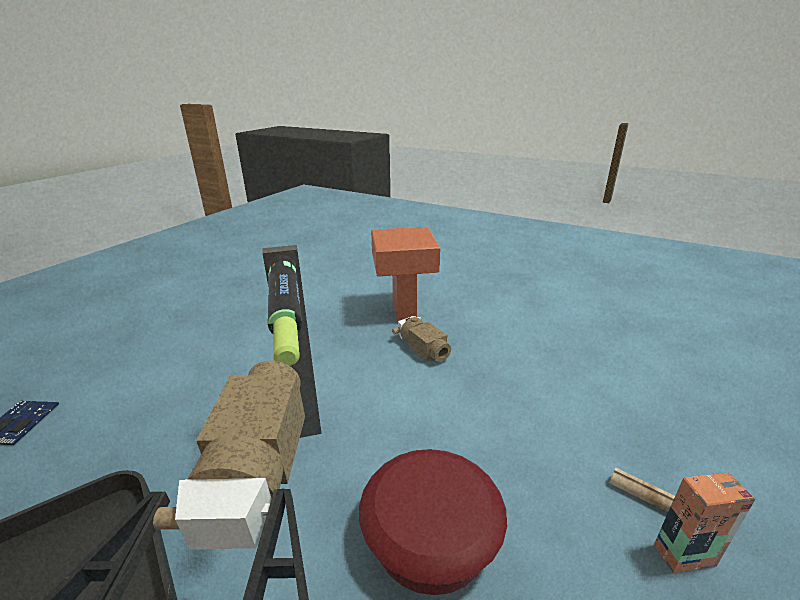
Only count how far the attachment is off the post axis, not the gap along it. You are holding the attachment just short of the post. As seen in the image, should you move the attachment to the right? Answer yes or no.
Yes
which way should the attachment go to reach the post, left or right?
right
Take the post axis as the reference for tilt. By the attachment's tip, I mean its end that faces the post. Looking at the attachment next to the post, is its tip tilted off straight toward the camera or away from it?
Its tip is tilted off toward the camera.
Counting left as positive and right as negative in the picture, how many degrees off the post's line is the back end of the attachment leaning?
14°
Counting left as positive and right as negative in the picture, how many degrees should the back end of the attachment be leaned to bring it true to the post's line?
-14°
